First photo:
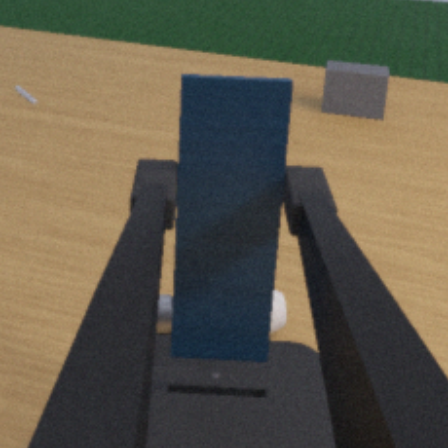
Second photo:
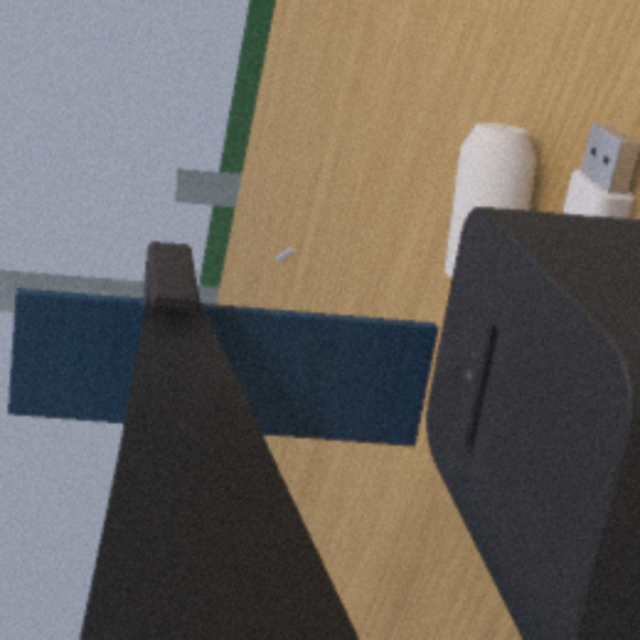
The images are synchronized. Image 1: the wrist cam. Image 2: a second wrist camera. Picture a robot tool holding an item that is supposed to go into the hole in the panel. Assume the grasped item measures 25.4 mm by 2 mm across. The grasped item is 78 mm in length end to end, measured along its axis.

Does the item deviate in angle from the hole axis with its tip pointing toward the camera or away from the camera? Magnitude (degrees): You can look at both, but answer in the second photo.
0°

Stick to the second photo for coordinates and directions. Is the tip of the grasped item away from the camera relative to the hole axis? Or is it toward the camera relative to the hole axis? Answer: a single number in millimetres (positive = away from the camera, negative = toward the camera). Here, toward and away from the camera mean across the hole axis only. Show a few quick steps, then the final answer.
The second photo: tip at [425, 385], hole at [480, 389]
The first photo: tip at [218, 357], hole at [216, 389]
Let g be the gap along the axis, d the offset away from the second photo's camera, and s the offset downward in the second photo
s ≈ 0.0 mm
In the second photo it looks 9.6 mm out along the axis: 0.92 g + 0.4 d = 9.6
In the first photo it looks 0.1 mm across the axis (right is positive): -0.6 d - 0.8 s = 0.1
Solving: g = 10.5 mm, d = -0.2 mm
Final answer: -0.2
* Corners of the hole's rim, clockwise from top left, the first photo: [167, 382], [265, 387], [265, 396], [167, 390]
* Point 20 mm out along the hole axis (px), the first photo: [220, 327]
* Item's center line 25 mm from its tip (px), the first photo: [224, 276]
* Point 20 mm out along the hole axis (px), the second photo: [375, 381]
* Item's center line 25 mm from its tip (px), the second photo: [294, 374]
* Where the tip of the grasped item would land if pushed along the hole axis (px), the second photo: [480, 389]
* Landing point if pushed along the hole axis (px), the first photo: [216, 389]
